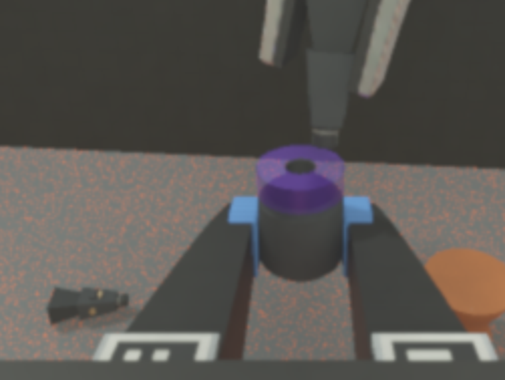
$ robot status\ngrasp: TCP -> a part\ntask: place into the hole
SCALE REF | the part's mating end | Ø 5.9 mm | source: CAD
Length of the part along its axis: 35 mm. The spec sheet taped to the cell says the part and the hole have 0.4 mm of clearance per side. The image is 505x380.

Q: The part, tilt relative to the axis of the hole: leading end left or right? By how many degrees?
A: 4 degrees left
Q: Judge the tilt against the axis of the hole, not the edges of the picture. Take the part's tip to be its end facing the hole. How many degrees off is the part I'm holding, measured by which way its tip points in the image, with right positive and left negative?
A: -4°
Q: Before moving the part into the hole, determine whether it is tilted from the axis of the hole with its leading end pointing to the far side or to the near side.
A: near side
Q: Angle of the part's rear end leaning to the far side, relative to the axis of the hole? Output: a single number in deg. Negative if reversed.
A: 15
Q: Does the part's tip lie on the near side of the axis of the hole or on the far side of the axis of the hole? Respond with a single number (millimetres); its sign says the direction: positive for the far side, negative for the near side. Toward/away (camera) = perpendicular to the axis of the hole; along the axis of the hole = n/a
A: 2.5
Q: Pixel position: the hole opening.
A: [300, 166]
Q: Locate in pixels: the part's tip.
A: [324, 146]
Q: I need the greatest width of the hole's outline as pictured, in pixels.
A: 29
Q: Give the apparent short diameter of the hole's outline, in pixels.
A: 15
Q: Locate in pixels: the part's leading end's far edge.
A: [324, 143]
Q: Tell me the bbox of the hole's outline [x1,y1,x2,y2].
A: [285, 158, 315, 173]
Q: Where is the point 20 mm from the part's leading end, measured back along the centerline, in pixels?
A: [330, 59]
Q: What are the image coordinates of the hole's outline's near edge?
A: [300, 173]
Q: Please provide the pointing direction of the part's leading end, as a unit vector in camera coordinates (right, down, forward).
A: [-0.07, 0.99, 0.10]
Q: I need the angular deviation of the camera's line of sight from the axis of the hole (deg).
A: 60
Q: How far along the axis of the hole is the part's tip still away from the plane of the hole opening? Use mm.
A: 3.7 mm
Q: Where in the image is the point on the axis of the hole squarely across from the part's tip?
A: [300, 151]
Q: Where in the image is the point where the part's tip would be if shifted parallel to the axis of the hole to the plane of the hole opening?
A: [324, 160]
